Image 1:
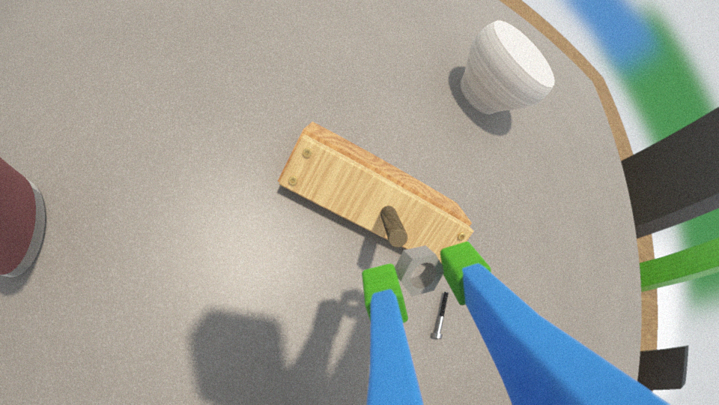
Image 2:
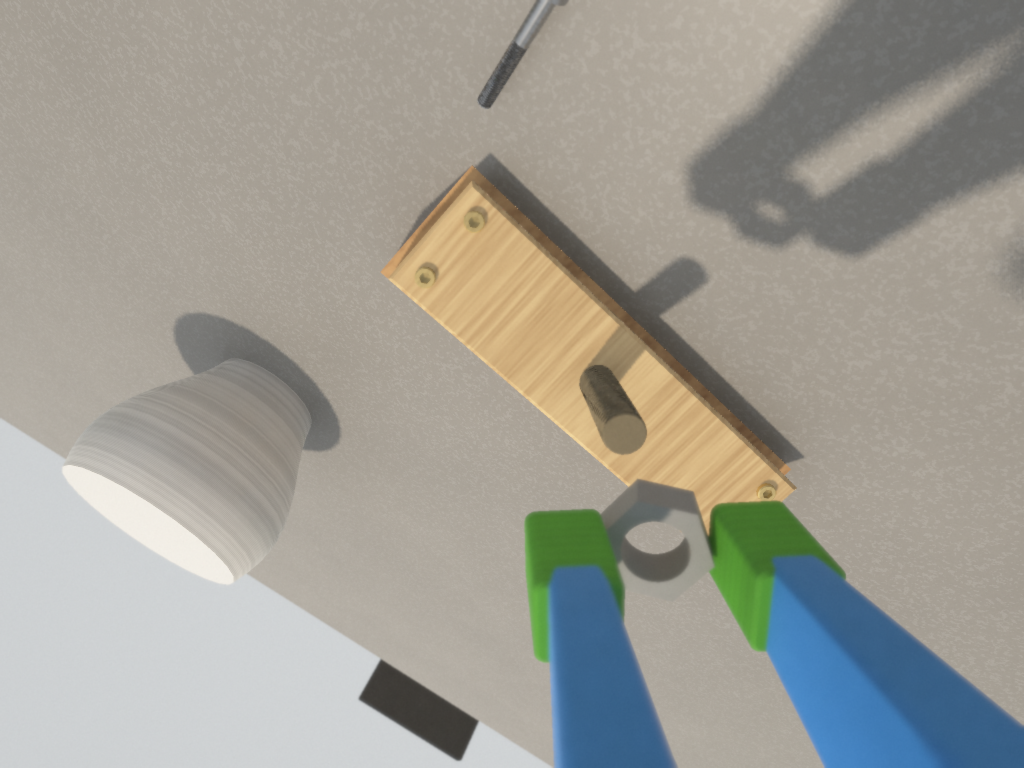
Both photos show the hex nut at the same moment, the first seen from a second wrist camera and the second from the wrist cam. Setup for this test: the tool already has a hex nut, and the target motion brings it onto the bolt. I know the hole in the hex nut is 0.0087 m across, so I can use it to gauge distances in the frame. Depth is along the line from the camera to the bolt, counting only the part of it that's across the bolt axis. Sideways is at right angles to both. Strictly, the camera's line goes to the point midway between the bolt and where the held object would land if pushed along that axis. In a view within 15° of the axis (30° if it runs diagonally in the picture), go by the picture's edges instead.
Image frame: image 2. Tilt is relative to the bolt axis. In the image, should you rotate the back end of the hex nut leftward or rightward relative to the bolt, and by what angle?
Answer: Rightward, 11°

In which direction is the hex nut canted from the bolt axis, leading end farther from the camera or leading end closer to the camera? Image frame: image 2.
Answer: Farther

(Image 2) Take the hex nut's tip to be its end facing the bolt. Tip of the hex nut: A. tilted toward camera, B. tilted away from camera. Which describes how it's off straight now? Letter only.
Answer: B

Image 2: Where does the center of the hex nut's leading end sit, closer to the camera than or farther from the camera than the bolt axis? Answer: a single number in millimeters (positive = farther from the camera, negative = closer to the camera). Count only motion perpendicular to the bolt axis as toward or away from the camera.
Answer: +1.8

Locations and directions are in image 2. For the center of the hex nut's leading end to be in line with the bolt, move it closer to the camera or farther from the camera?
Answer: Closer
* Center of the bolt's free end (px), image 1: [398, 238]
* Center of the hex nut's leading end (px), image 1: [414, 265]
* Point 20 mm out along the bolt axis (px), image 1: [408, 264]
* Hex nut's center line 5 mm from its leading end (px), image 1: [421, 273]
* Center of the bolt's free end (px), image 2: [625, 434]
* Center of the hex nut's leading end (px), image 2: [654, 525]
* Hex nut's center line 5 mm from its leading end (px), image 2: [655, 544]
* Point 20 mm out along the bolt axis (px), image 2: [653, 488]
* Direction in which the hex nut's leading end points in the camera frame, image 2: [0.18, -0.29, 0.94]
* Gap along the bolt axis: 26.0 mm
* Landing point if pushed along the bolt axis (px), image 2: [617, 448]
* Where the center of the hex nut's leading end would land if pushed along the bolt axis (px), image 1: [400, 232]
